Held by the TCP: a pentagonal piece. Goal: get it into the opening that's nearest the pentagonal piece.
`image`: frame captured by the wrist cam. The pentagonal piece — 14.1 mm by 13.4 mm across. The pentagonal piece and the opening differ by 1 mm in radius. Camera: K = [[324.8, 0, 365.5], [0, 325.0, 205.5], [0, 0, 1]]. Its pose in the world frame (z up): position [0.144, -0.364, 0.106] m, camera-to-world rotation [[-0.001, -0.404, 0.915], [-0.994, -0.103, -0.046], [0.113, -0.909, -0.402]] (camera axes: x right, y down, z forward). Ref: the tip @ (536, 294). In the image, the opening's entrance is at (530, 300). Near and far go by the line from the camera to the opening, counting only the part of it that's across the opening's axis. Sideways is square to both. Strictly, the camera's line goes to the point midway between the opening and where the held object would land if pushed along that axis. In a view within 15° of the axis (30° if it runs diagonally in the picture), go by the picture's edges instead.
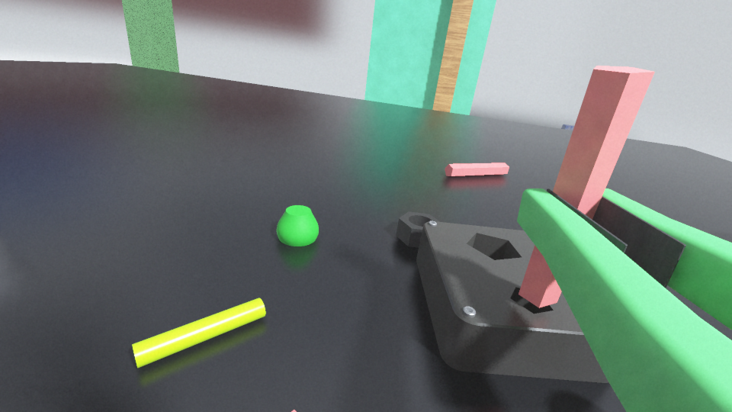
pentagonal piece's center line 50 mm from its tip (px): (578, 183)
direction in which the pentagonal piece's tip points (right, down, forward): [0.00, 0.86, 0.51]
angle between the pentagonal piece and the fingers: 84°
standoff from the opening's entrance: 4 mm
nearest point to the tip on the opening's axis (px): (533, 292)
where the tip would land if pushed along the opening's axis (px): (533, 302)
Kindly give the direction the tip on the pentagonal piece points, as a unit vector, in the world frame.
[0.12, -0.11, -0.99]
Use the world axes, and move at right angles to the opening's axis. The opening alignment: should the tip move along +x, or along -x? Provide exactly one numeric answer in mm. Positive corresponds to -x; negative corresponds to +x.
-1
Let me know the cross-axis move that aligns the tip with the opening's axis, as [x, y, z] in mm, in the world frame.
[1.1, 0.7, 0.0]
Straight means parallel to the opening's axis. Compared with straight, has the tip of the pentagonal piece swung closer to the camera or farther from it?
farther
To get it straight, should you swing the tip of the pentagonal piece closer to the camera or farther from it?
closer
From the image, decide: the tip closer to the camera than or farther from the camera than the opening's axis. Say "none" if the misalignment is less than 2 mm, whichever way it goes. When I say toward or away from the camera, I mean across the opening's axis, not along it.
none
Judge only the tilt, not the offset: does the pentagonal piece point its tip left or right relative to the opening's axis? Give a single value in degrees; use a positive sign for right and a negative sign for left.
1
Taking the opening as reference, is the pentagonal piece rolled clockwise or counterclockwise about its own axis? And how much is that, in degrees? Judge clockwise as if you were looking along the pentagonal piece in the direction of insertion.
0°
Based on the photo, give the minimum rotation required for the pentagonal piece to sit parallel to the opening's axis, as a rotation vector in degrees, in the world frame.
[6, 7, 0]
